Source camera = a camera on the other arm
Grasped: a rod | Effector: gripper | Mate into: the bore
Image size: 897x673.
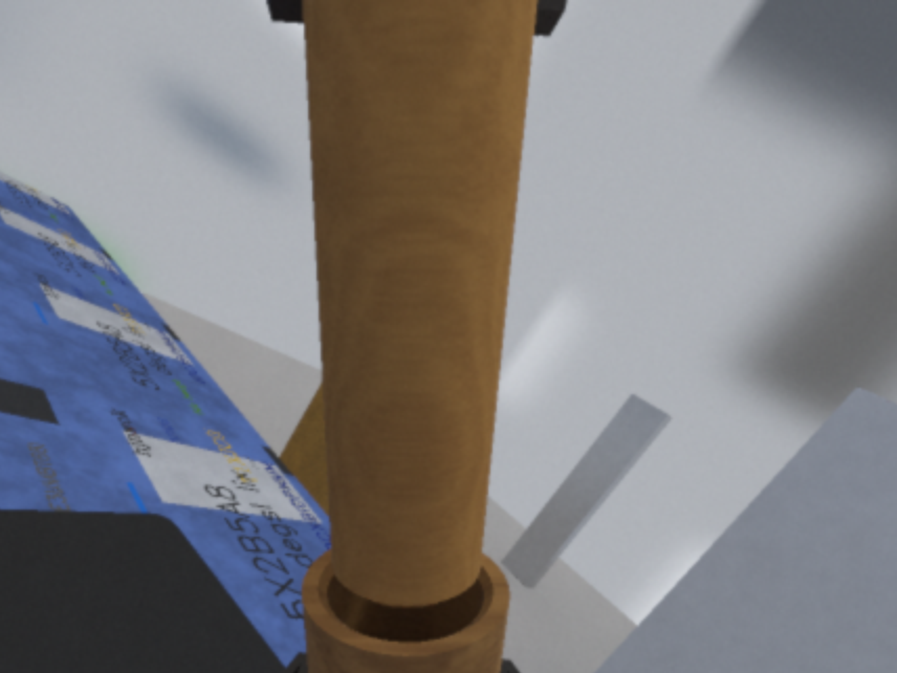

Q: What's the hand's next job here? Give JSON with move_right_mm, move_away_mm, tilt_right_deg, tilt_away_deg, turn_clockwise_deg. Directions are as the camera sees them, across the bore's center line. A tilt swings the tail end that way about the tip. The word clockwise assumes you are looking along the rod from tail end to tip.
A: {"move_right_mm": 0.0, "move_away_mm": 0.0, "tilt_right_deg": 0, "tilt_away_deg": 0, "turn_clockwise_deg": 0}
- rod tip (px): (405, 568)
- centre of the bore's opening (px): (405, 582)
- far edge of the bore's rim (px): (406, 541)
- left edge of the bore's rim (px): (327, 580)
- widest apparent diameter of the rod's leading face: 126 px
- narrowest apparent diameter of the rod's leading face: 71 px
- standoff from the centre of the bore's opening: 3.3 mm
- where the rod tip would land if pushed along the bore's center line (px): (405, 582)
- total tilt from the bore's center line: 0.0 deg
